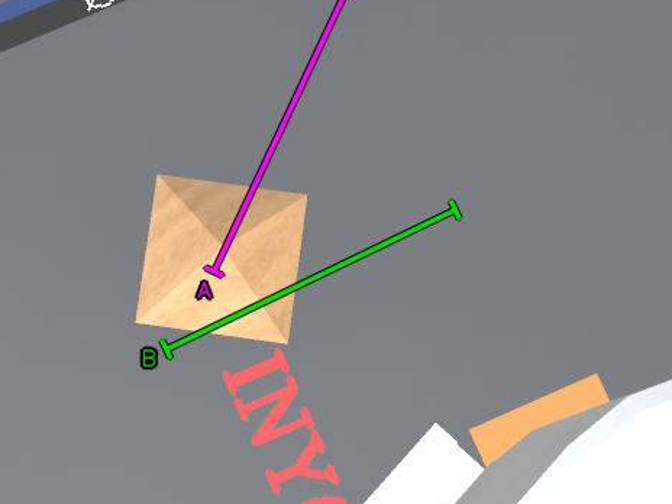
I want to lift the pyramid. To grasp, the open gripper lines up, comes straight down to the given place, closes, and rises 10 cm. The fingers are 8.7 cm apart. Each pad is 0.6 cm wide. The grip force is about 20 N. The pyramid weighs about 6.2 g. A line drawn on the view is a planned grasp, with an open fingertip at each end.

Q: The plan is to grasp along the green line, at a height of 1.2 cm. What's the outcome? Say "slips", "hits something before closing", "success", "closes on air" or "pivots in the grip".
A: closes on air
